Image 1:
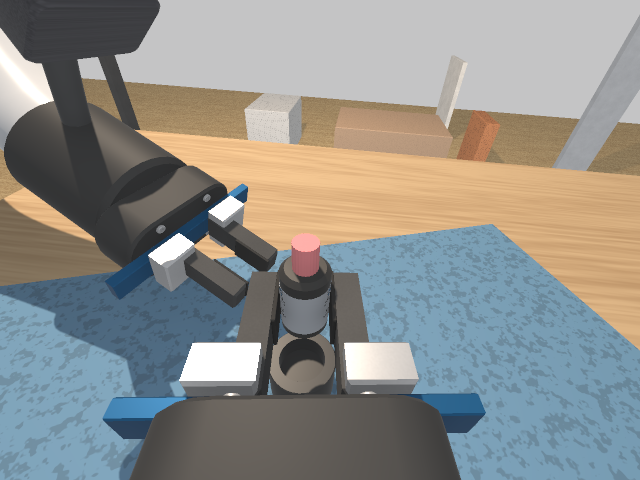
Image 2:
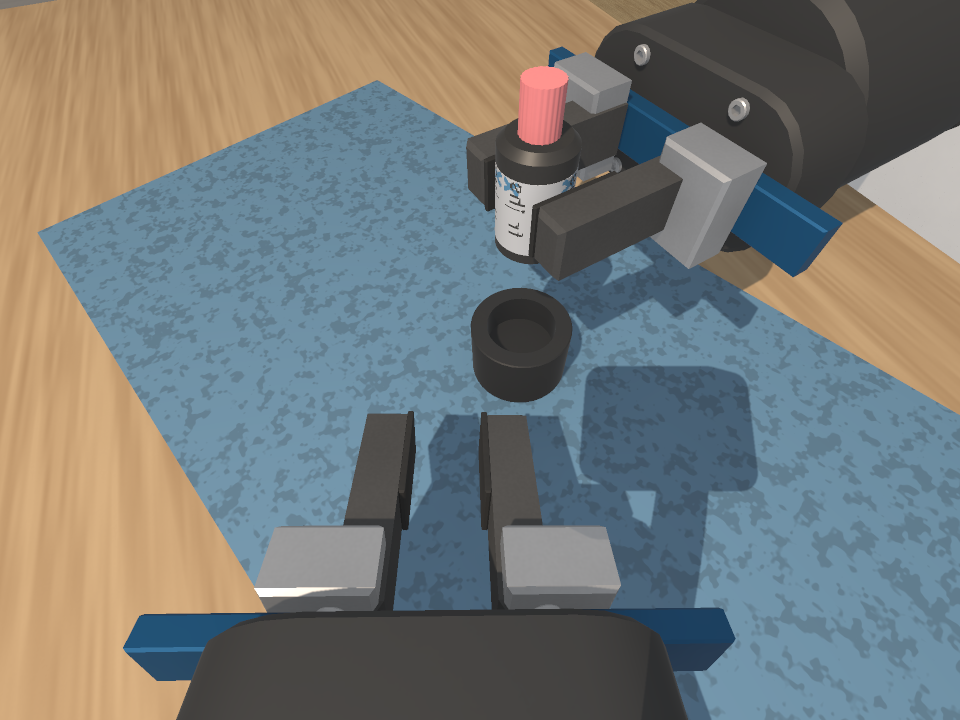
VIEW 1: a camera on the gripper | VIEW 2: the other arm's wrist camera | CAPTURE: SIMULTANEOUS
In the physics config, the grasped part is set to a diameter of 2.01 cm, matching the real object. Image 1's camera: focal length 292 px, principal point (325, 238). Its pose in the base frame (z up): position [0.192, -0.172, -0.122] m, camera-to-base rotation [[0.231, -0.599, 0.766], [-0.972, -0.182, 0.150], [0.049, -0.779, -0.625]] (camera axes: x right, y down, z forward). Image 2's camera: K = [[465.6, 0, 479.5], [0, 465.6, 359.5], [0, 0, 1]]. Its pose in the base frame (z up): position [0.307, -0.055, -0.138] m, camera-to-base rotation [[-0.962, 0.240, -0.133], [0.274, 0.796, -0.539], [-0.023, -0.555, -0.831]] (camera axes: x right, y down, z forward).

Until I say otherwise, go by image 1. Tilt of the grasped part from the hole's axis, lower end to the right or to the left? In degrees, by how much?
0°
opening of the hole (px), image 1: (302, 358)
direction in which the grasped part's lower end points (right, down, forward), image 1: [-0.05, 0.78, 0.63]
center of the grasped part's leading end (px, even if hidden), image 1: (304, 320)
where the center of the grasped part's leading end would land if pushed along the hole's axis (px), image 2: (522, 320)
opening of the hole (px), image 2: (521, 324)
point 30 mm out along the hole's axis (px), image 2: (526, 262)
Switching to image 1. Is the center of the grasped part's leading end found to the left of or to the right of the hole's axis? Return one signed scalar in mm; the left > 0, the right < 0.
-1
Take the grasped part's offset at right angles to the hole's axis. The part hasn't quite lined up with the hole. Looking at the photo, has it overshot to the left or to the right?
It has overshot to the right.
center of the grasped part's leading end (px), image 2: (529, 244)
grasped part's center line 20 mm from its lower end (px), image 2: (534, 184)
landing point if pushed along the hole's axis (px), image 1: (304, 361)
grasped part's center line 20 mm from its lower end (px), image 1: (305, 291)
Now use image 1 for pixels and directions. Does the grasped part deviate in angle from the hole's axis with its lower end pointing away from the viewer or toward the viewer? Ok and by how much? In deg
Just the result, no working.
0°
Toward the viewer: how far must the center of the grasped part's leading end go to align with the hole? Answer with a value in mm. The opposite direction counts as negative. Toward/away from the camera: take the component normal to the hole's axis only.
-2
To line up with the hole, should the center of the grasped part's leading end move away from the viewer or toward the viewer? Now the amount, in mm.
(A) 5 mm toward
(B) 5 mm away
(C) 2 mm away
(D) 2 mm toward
C
